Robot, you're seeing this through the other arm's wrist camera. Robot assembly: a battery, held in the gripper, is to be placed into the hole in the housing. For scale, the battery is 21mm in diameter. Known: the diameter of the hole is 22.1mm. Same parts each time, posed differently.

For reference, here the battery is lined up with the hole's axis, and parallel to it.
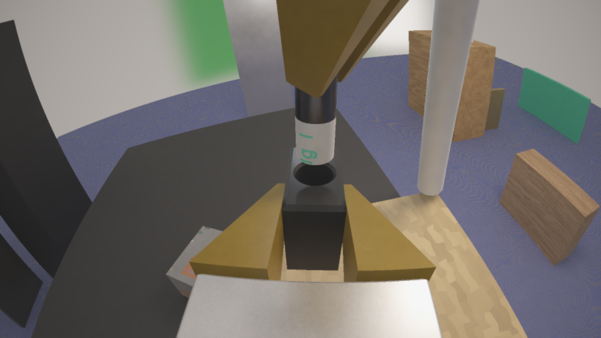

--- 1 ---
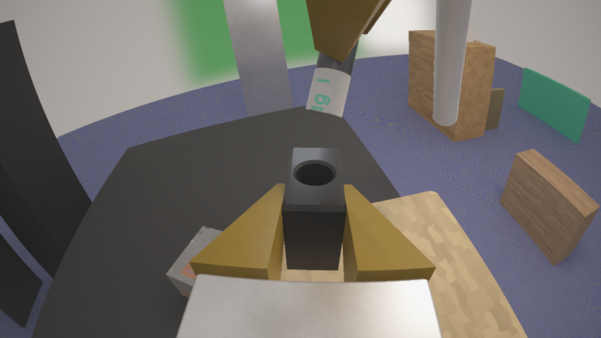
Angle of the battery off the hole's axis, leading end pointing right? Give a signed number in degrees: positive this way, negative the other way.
-12

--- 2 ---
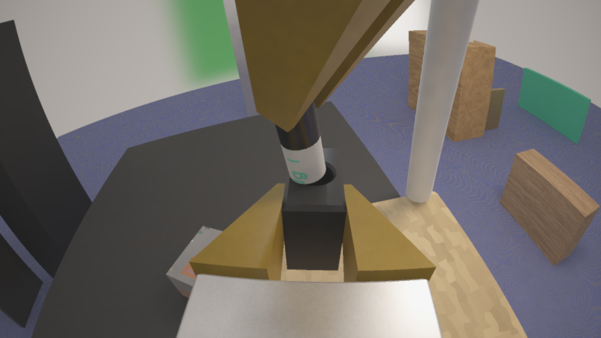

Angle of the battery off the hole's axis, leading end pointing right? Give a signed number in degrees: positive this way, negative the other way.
+9

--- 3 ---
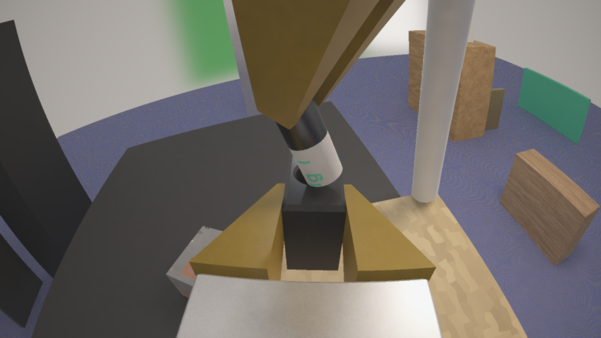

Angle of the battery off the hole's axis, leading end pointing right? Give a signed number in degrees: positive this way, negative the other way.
+22

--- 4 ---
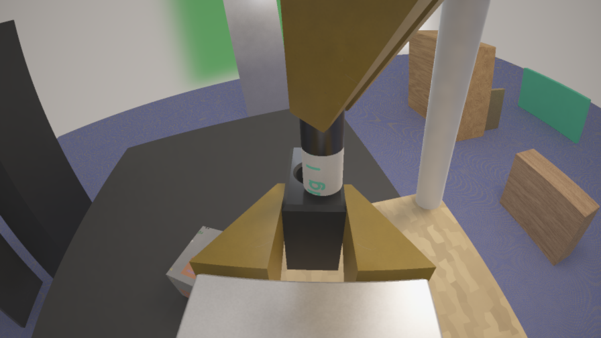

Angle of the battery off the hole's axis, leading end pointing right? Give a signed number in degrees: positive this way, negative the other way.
+2

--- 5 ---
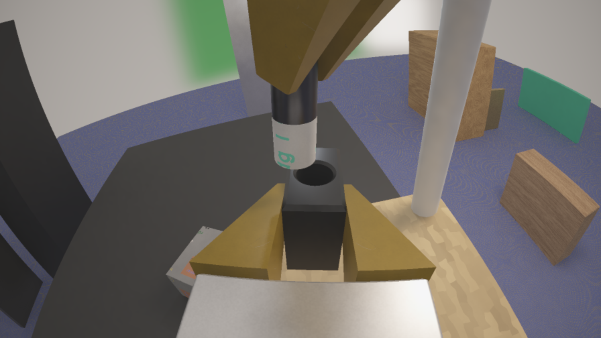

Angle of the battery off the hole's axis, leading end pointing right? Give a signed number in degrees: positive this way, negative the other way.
-1
